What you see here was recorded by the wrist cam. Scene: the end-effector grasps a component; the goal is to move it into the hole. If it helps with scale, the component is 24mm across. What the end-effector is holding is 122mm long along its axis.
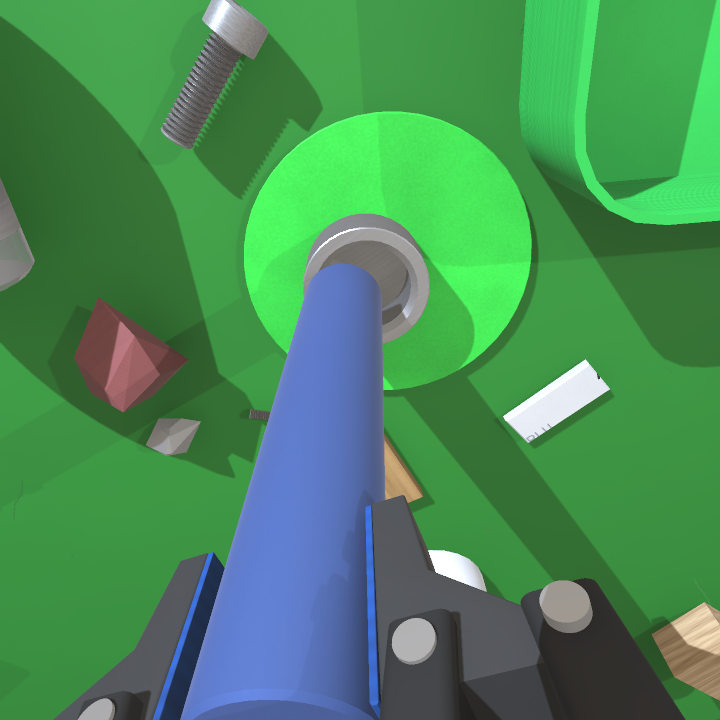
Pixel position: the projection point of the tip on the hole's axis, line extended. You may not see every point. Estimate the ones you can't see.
x=366, y=291
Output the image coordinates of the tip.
x=343, y=299
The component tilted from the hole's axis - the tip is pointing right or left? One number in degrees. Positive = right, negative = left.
3.0
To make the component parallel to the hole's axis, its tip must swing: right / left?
left
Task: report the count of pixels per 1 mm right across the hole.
3.2
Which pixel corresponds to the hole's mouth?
x=366, y=290
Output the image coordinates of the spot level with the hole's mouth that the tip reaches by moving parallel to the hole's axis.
x=343, y=298
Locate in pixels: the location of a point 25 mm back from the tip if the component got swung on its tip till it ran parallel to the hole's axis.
x=343, y=336
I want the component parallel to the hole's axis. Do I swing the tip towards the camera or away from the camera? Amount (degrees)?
1.4° away
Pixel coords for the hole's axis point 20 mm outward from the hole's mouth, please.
x=368, y=317
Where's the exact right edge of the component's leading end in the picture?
x=381, y=299
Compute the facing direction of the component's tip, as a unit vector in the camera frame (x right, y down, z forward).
[0.03, -0.52, 0.85]
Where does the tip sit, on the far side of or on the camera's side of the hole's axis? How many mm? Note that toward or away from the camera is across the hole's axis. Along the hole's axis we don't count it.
2.4 mm to the far side
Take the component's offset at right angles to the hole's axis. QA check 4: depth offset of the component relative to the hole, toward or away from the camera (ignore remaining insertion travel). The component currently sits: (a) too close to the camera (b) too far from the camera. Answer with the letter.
b
